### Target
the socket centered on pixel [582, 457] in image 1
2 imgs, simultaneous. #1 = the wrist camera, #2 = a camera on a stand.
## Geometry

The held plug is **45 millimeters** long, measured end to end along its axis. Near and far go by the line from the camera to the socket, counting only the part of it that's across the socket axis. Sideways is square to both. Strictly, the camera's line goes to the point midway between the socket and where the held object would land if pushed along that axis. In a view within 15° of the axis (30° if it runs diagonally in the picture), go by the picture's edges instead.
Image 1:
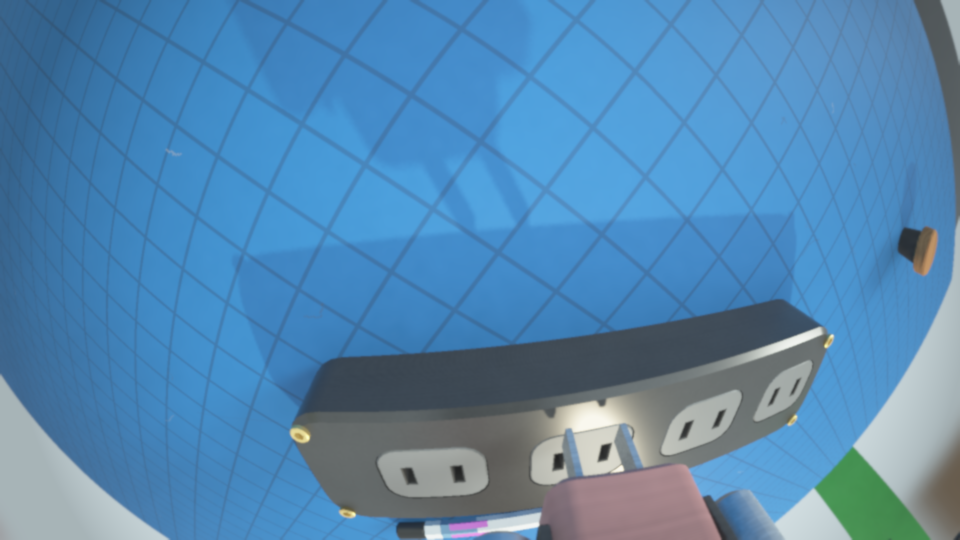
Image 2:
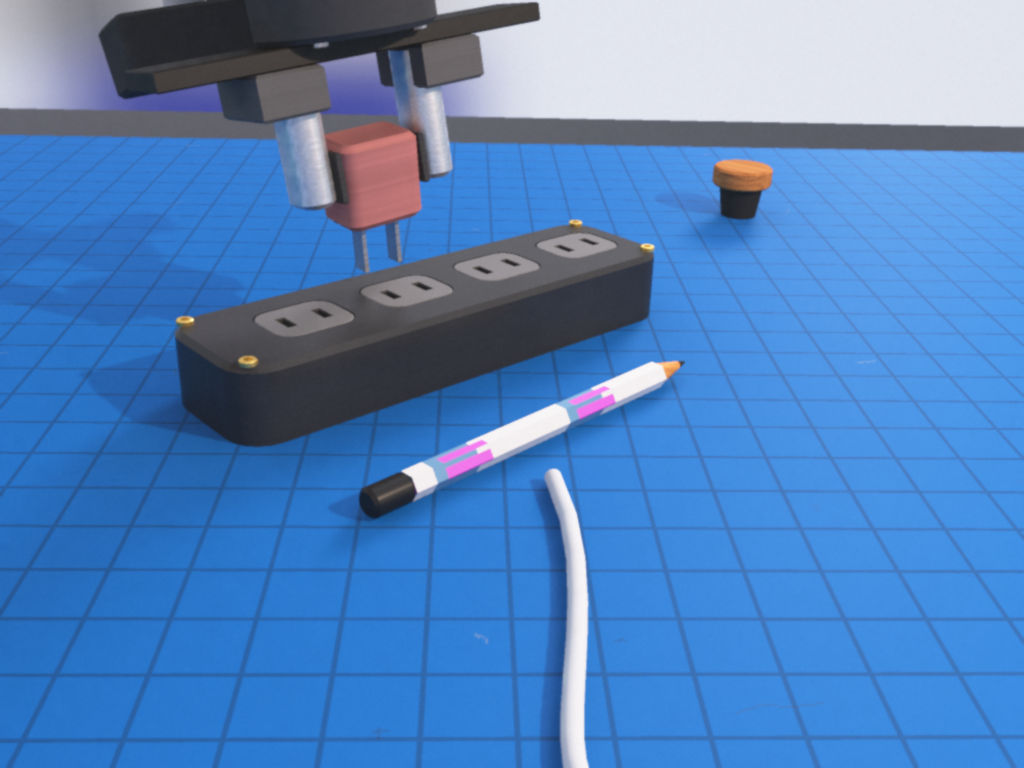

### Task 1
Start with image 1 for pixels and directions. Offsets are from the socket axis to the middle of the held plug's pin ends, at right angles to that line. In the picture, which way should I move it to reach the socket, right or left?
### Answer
left
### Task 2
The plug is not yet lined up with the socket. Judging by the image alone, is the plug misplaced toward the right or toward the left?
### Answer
Toward the right
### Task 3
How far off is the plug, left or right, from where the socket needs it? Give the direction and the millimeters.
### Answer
4.7 mm right
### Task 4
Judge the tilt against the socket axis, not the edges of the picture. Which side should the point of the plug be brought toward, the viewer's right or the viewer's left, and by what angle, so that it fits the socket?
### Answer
The viewer's left, 5°
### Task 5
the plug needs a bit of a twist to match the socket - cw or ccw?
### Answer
ccw
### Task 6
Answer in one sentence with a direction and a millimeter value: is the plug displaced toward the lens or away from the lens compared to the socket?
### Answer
It is displaced 14.1 mm toward the lens.
